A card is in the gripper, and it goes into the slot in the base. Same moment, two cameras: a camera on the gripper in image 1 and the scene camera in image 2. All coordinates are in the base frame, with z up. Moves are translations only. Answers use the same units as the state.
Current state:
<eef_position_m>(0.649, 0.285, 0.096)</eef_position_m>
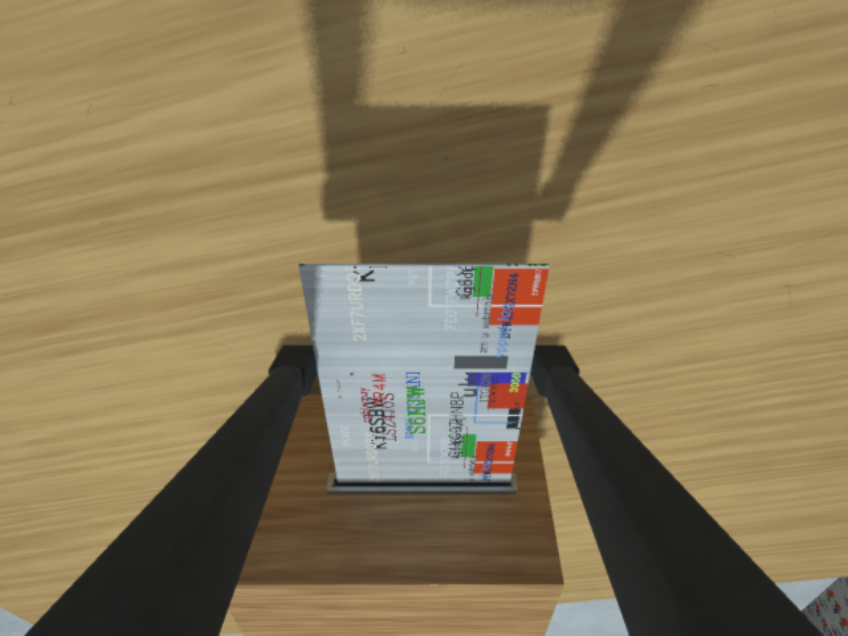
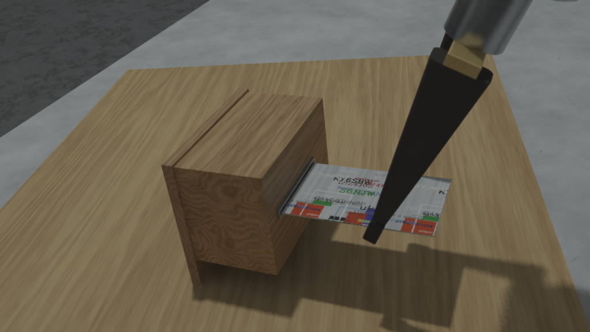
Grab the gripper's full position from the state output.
(0.649, 0.285, 0.096)
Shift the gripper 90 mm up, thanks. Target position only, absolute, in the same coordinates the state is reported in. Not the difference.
(0.649, 0.285, 0.186)
